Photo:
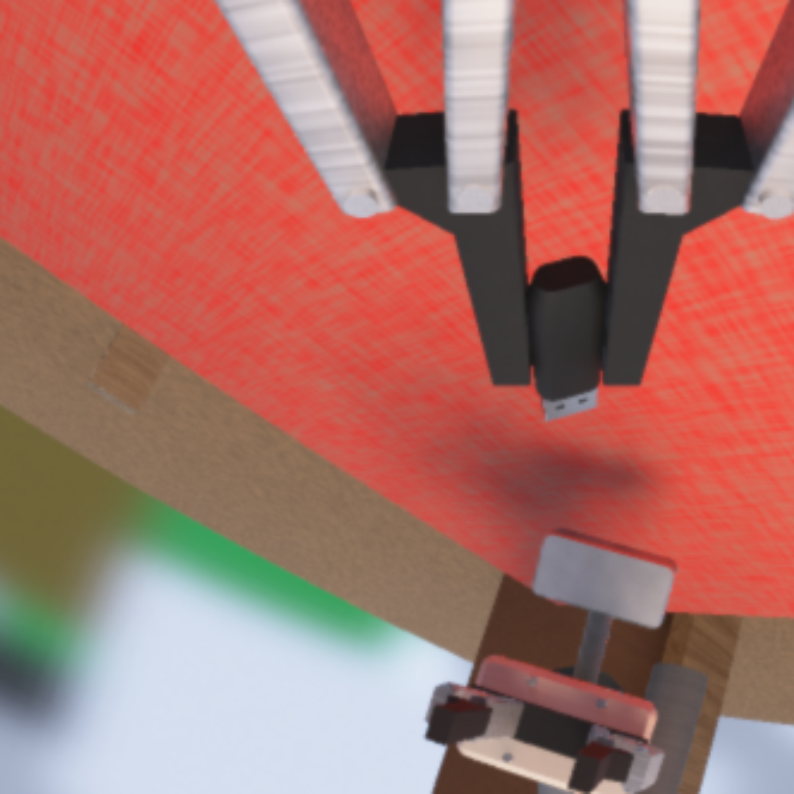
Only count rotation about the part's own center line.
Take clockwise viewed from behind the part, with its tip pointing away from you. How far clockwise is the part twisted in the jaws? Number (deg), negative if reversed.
-17
